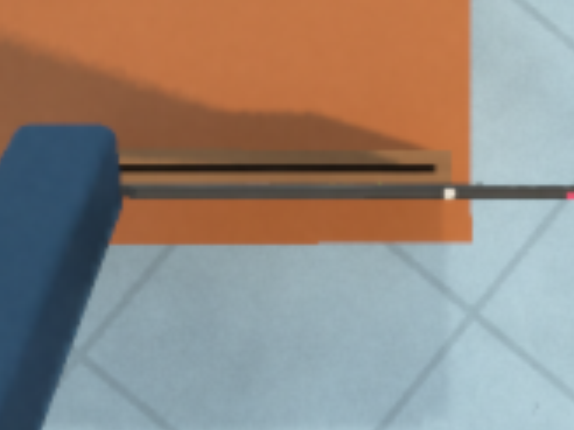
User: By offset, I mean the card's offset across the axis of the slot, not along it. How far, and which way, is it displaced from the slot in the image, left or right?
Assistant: 5 mm right
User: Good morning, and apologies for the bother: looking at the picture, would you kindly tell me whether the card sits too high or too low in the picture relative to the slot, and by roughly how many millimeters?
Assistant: Too low, by 3 mm
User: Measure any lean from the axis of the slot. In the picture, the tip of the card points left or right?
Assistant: left
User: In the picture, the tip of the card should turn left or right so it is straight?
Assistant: right
